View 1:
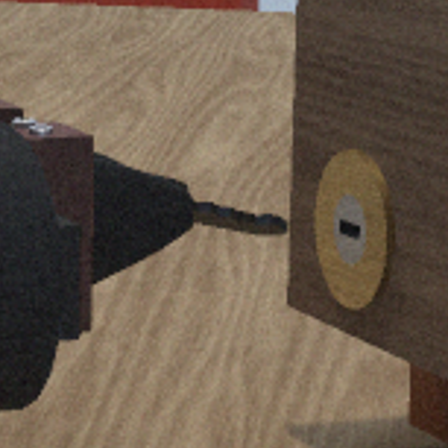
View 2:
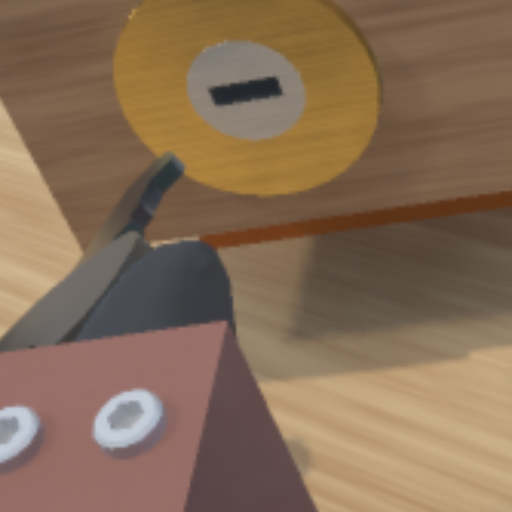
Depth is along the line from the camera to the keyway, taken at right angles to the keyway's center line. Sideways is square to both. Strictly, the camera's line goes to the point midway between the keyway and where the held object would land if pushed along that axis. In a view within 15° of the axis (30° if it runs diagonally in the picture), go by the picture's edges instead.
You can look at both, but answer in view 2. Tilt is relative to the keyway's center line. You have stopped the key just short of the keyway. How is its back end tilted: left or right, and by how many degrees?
Left, 6°
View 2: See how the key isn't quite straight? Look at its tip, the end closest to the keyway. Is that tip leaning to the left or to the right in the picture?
Right
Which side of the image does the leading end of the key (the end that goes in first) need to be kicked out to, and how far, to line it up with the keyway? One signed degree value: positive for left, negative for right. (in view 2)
6°
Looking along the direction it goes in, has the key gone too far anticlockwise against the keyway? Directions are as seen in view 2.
Yes
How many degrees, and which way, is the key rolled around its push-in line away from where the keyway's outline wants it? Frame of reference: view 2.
26° counterclockwise.
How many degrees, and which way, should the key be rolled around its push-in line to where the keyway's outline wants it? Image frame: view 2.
26° clockwise.
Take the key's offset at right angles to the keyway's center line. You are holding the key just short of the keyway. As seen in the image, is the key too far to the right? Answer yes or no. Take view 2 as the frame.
No
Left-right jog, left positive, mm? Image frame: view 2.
-5.4 mm
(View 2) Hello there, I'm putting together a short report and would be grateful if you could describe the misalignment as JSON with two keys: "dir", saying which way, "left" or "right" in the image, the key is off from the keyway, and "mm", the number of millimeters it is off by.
{"dir": "left", "mm": 5.4}
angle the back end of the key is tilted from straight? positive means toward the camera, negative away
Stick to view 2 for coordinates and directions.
+12°
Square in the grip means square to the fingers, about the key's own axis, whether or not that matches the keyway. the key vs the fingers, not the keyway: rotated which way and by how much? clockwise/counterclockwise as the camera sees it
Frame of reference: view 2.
counterclockwise, 27°
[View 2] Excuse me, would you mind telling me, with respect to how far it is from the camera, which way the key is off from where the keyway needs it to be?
Too far from the camera
